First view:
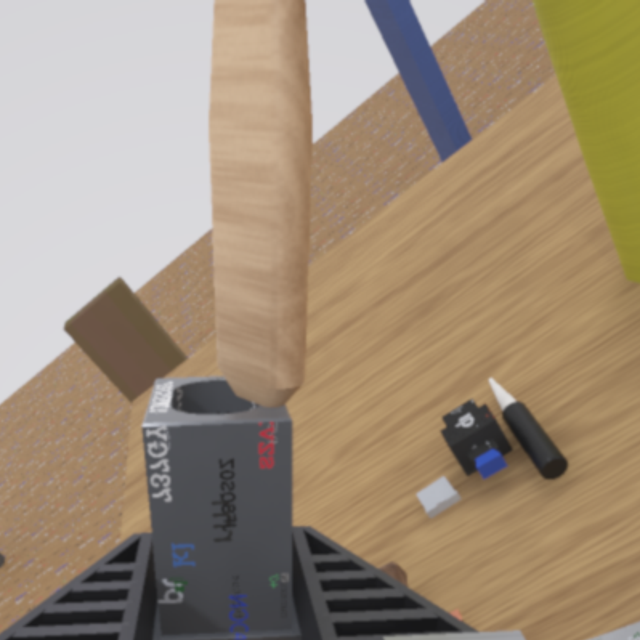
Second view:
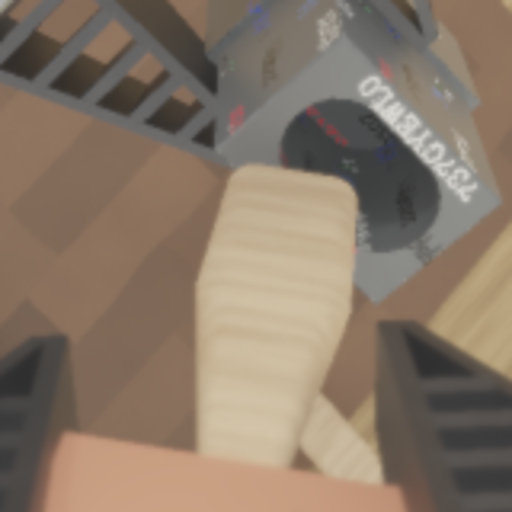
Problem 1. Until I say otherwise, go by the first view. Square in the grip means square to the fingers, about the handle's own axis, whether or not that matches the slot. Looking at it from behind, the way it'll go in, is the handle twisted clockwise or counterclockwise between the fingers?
clockwise
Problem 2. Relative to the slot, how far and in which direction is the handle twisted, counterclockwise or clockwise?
It's twisted 38° counterclockwise.
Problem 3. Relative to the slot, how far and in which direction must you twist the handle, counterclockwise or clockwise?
Twist it 38° clockwise.
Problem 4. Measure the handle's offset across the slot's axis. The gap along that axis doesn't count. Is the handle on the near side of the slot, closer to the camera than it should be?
Yes
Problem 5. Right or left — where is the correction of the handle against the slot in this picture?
Left
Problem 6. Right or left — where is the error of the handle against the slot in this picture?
Right
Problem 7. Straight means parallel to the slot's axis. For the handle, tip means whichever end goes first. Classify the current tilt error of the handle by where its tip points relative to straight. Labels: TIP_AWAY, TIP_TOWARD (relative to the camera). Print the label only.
TIP_AWAY
